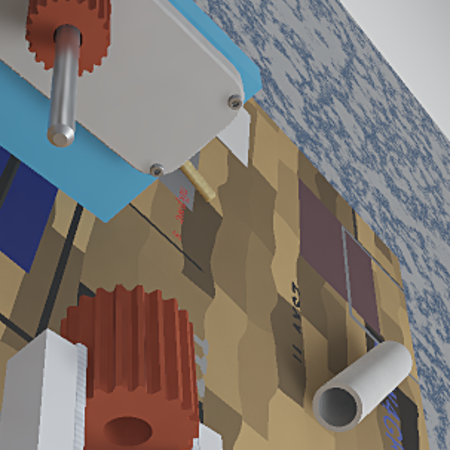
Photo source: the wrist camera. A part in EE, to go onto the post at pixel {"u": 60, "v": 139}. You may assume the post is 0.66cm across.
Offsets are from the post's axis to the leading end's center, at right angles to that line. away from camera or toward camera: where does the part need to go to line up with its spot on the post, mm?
away from camera, 15.1 mm

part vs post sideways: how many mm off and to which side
15.0 mm, right

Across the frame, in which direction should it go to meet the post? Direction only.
left

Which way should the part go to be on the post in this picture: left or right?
left
